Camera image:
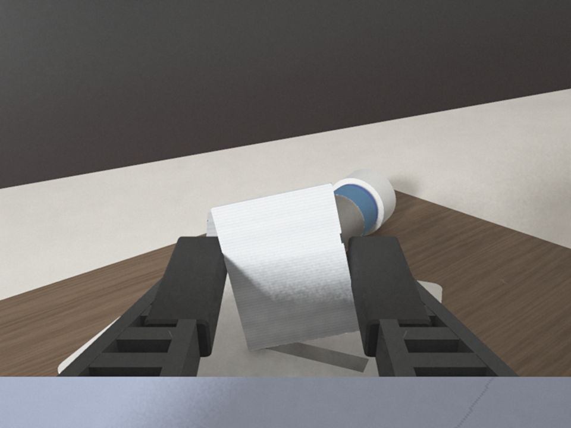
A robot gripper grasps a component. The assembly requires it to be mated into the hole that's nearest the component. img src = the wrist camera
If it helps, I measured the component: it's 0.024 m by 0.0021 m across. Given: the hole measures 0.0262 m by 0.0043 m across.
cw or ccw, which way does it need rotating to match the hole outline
cw

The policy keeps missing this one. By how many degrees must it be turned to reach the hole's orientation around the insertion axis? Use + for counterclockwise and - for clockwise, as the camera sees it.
-24.6°

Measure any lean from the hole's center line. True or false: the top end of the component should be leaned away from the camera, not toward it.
False

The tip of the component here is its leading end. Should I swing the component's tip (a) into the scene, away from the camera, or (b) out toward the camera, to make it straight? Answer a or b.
a

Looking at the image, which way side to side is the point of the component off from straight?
Right

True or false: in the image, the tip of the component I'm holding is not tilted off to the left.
True

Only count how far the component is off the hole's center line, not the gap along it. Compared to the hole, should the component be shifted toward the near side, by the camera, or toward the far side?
Toward the near side, 1.5 mm.

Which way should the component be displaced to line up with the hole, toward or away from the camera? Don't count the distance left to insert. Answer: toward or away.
toward
